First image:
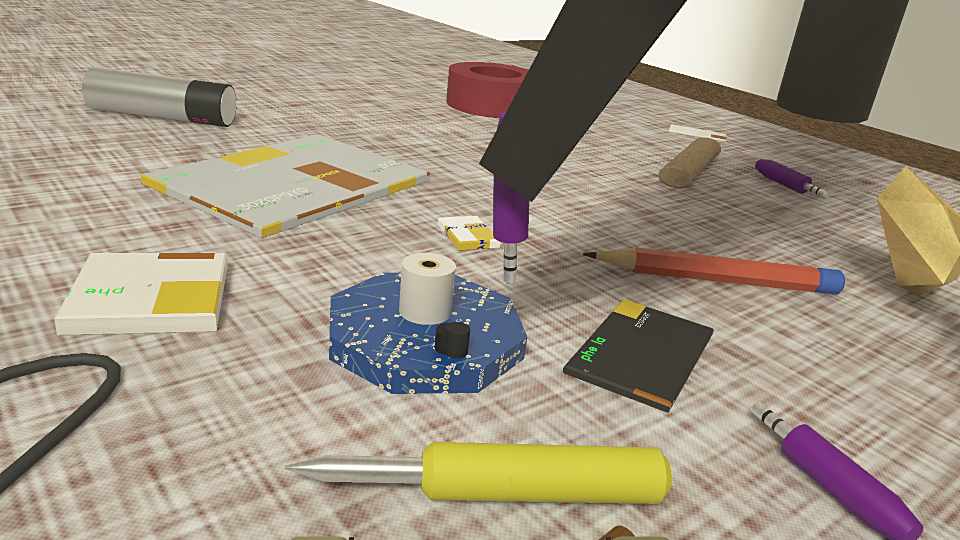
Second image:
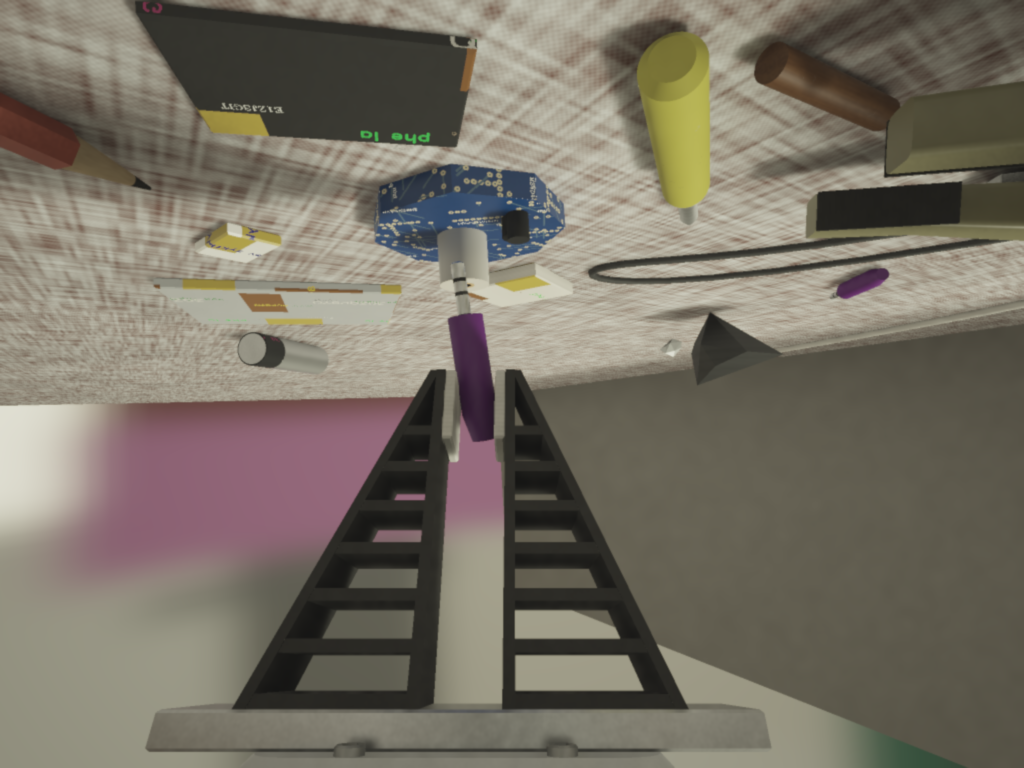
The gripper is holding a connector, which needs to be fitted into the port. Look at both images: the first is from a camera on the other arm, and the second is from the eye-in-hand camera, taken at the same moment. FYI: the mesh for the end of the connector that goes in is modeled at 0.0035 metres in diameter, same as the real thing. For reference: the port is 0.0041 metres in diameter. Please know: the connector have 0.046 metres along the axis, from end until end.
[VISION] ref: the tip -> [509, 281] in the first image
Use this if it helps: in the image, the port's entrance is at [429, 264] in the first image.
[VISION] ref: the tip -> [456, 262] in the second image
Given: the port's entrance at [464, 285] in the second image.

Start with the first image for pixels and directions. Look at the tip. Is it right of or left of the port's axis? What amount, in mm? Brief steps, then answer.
Tip at [509, 281], port at [429, 264]
Gap along the axis ≈ 0.3 mm
Pushed straight in, it lands at [509, 282]
Its miss has a component of 82.2 px right
Scale that way ≈ 3.65 px/mm
Offset = 82.2 / 3.65 = 22.5 mm
Answer: Right, 22.5 mm

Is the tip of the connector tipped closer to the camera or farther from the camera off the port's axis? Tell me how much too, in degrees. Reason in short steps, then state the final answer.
Tip at [509, 281]
20 mm back along its center line: [511, 214]
If it were straight, that would be at [519, 213]
The difference has a component of 1.9 px closer to the camera
At about 1.43 px/mm, that's 1.9 / 1.43 = 1.3 mm
Its tail end leans asin(1.3 / 20) = 4° that way, so its tip points farther from the camera
Answer: Farther, 4 degrees

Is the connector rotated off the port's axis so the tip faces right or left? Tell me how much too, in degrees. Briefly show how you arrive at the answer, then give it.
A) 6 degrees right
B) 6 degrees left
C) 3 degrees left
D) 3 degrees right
Tip at [509, 281]
20 mm back along its center line: [511, 214]
If it were straight, that would be at [519, 213]
The difference has a component of 8.3 px left
At about 3.88 px/mm, that's 8.3 / 3.88 = 2.1 mm
Its tail end leans asin(2.1 / 20) = 6° that way, so its tip points right
Answer: A

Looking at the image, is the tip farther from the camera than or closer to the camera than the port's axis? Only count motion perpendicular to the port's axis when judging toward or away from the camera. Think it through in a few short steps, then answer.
The first image: tip at [509, 281], port at [429, 264]
The second image: tip at [456, 262], port at [464, 285]
Let g be the gap along the axis, d the offset away from the first image's camera, and s the offset to the right in the first image
s ≈ 22.5 mm
In the first image it looks -2.9 mm out along the axis: 0.9 g + 0.43 d - 0.03 s = -2.9
In the second image it looks -1.7 mm across the axis (right is positive): -0.95 d - 0.32 s = -1.7
Solving: g = 0.3 mm, d = -5.8 mm
Answer: Closer
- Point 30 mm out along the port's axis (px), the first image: [437, 160]
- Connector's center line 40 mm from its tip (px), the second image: [480, 415]
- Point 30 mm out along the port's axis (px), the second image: [470, 383]
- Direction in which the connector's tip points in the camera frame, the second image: [-0.15, -0.99, -0.03]
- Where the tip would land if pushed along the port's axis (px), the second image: [456, 261]
